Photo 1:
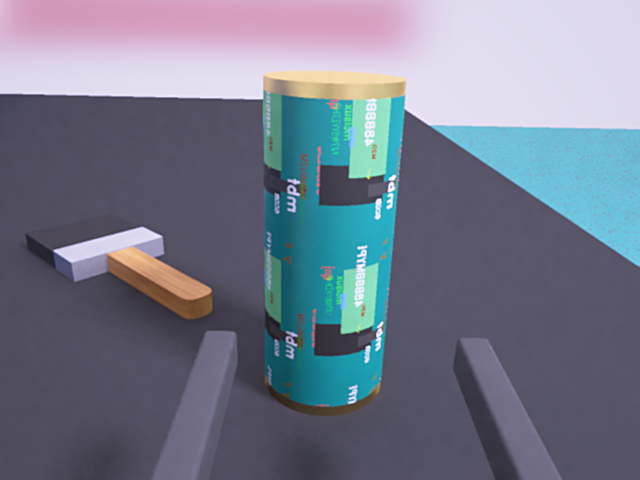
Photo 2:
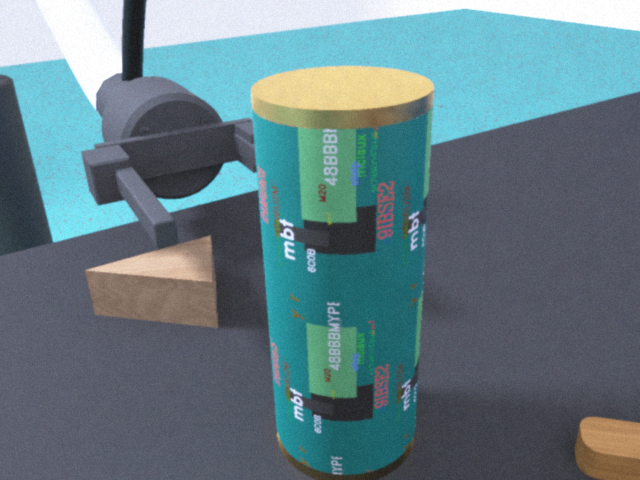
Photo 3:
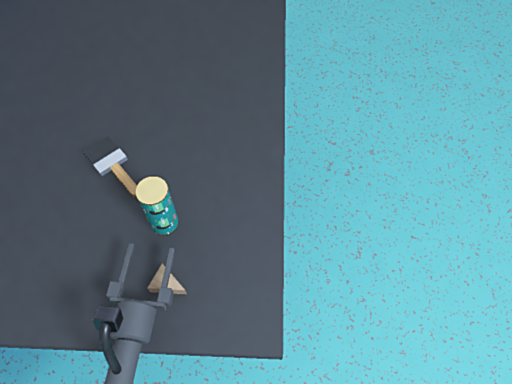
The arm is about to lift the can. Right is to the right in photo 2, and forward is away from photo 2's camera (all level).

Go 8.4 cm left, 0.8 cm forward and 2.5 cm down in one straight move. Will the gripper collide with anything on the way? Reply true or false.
false
